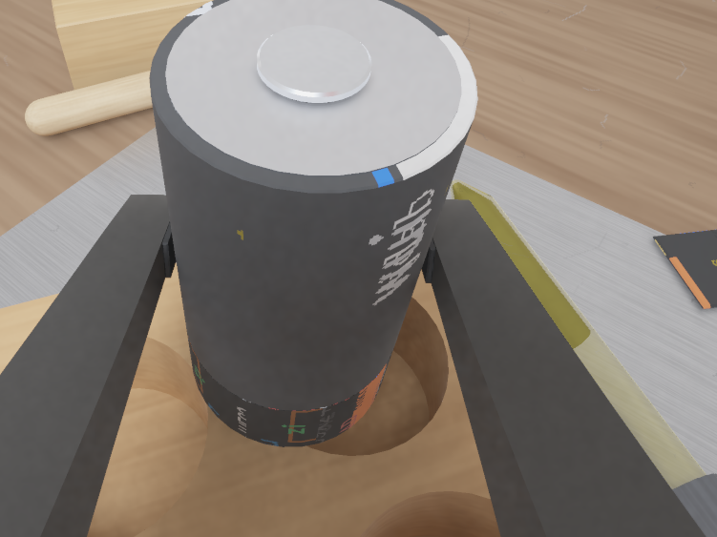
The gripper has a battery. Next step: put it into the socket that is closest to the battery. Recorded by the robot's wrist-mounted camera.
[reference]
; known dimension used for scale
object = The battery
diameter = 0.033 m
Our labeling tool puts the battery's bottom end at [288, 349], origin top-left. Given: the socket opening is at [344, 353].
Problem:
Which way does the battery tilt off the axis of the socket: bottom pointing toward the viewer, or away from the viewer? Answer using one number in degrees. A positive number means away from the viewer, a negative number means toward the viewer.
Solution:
3

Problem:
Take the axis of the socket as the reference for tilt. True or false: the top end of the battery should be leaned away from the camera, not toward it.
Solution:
True
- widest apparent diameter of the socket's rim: 206 px
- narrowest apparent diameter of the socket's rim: 182 px
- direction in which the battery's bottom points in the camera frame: [-0.03, 0.67, 0.74]
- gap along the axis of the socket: 1.2 mm
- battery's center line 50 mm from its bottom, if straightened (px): [287, 128]
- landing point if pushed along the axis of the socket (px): [288, 353]
